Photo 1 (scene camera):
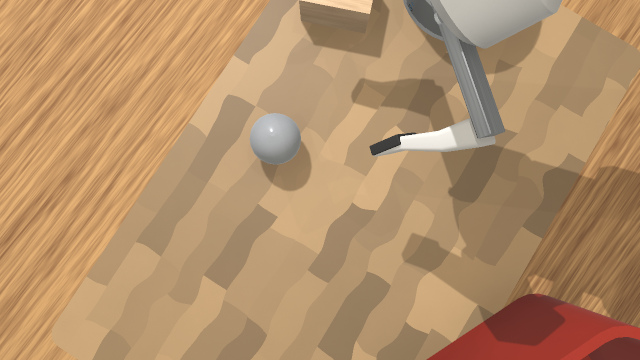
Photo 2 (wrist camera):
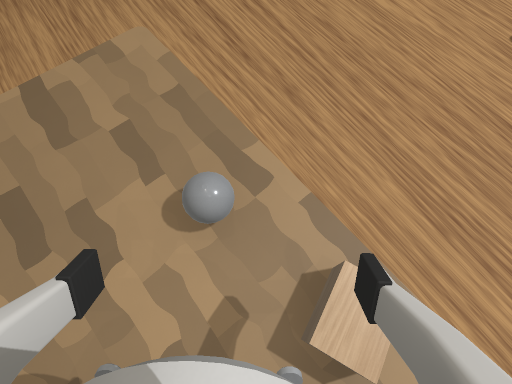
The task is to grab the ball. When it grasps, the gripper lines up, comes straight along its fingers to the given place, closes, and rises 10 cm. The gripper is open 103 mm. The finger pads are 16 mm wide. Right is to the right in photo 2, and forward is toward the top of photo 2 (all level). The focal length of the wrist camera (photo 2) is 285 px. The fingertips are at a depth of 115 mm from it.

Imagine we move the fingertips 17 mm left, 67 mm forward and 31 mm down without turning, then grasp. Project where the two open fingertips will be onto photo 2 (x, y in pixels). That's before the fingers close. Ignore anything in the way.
[122, 160] and [295, 163]

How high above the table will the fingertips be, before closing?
41 mm

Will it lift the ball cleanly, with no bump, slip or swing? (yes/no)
no

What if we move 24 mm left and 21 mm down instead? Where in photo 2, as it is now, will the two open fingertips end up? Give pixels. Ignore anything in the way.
[71, 274] and [290, 278]

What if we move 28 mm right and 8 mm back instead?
[169, 288] and [430, 292]

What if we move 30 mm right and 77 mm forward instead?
[193, 114] and [394, 117]
